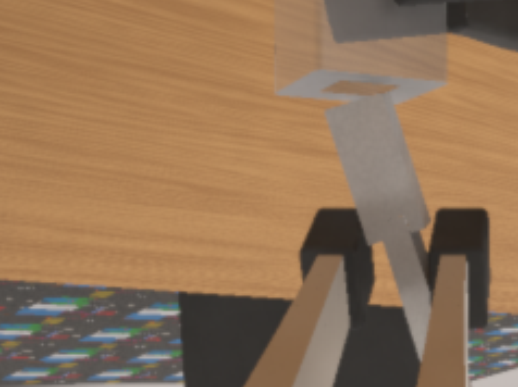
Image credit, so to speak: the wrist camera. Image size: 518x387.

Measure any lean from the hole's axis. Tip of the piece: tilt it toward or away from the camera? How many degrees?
Away, 7°
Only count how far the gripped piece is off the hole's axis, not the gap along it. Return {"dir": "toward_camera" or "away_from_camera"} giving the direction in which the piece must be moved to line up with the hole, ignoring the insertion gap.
{"dir": "away_from_camera"}
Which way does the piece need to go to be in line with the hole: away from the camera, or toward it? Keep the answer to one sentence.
It needs to go away from the camera.
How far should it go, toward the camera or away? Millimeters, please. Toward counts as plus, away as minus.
-5.5 mm
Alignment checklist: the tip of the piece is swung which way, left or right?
left
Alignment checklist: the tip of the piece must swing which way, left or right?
right
